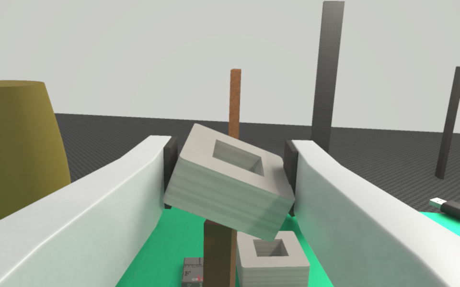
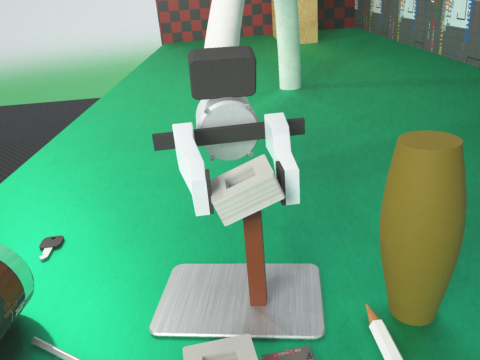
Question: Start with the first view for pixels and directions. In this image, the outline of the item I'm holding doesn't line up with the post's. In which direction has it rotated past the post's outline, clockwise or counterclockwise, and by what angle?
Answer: Counterclockwise, 12°.

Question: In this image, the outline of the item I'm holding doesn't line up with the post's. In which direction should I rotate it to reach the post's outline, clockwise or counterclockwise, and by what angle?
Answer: Clockwise, 12°.

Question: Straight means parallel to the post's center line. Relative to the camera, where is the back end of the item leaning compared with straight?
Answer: Toward the camera

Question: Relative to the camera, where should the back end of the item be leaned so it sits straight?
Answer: Away from the camera

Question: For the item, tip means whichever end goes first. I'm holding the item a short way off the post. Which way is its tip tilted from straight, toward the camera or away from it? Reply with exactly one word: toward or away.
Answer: away

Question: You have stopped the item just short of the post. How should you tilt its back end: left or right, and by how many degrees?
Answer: Left, 20°

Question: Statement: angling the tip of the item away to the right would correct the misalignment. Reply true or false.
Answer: true

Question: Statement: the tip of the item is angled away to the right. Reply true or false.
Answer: false
